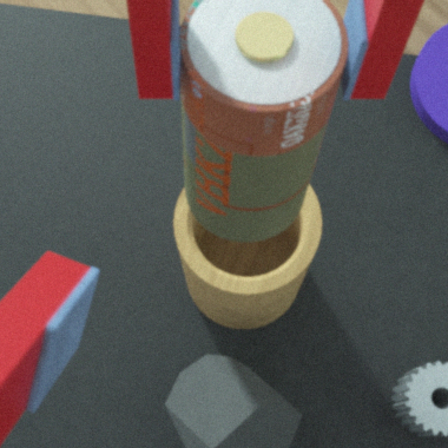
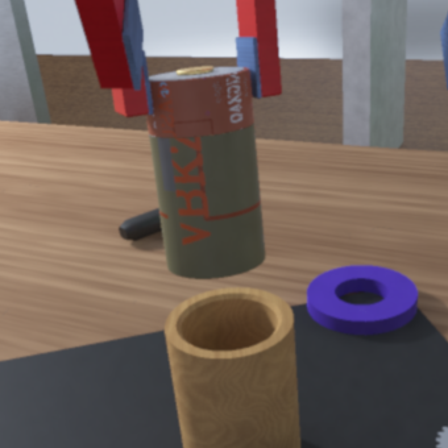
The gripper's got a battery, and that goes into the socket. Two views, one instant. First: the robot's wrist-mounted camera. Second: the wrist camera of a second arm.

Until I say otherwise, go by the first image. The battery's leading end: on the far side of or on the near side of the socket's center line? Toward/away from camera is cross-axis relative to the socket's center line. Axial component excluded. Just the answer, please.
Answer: Far side
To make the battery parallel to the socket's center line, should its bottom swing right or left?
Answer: Right
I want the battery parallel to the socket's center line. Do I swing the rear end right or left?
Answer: Left
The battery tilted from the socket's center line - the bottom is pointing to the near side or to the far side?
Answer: Near side
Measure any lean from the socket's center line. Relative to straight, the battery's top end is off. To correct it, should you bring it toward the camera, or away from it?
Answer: toward
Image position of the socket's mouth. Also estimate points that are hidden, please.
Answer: (247, 221)
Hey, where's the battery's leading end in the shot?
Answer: (244, 187)
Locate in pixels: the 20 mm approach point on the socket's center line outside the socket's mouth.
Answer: (249, 199)
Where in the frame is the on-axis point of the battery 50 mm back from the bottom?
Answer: (259, 74)
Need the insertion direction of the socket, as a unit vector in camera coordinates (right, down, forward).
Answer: [0.04, 0.22, 0.97]
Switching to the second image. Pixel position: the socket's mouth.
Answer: (228, 320)
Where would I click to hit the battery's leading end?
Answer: (216, 261)
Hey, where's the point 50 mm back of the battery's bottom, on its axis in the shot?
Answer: (199, 110)
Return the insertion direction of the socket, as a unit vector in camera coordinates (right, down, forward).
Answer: [0.09, 0.87, 0.48]
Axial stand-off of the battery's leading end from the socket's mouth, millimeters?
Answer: 22.3 mm
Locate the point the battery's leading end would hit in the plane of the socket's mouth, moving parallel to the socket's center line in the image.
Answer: (222, 317)
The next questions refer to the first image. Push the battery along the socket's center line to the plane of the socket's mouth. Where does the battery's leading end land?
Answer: (243, 213)
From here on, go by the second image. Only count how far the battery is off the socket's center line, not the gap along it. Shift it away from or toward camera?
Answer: Toward
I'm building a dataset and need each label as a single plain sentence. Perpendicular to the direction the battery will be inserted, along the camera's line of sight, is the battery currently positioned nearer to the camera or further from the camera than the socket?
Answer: It is positioned further from the camera.
